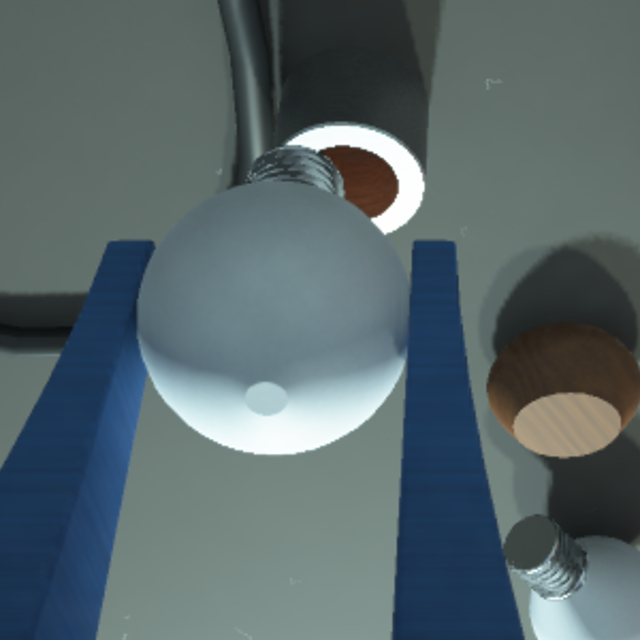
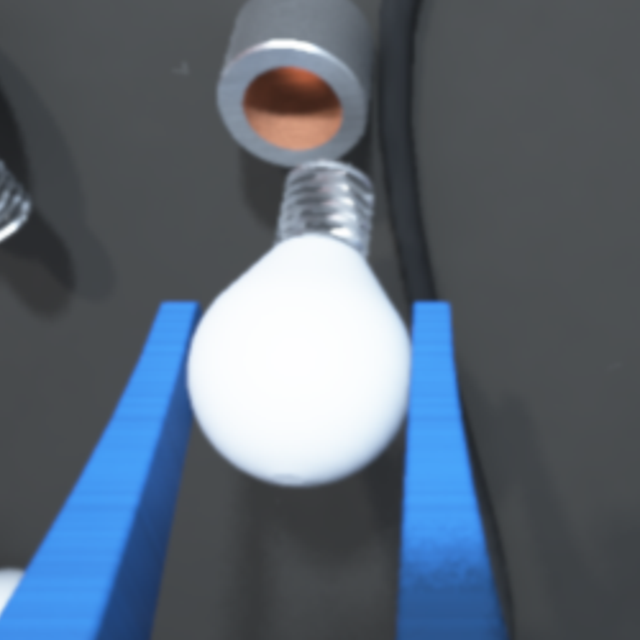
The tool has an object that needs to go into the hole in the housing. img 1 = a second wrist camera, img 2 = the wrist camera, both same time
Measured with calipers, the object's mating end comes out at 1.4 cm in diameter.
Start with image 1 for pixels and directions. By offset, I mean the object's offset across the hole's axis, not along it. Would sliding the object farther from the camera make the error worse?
No
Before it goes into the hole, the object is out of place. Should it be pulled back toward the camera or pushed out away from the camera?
Pushed out
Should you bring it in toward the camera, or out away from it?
Out away from it
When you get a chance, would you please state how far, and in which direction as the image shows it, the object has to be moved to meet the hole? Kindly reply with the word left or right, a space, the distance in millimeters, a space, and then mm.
right 7 mm
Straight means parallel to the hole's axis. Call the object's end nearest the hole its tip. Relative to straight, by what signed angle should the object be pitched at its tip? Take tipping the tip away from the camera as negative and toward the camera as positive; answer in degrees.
+15°
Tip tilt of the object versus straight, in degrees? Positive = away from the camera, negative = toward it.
+15°
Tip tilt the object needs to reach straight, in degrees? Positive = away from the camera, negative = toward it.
-15°
